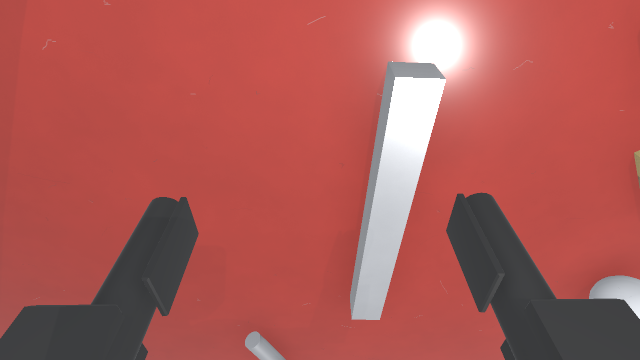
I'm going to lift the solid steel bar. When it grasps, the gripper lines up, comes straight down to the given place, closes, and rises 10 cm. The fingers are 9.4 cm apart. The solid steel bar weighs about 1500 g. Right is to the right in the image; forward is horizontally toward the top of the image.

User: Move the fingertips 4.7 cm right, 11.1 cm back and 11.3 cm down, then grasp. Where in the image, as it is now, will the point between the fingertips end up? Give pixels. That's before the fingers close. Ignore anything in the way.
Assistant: (377, 217)

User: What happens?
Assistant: It's held firmly, and lifts cleanly.

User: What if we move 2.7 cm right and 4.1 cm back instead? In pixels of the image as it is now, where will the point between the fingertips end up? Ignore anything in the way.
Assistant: (384, 281)

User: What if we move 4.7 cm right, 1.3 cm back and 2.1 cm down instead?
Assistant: (428, 202)

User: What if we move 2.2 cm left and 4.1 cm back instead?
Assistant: (271, 282)

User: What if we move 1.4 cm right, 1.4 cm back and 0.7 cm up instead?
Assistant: (360, 253)
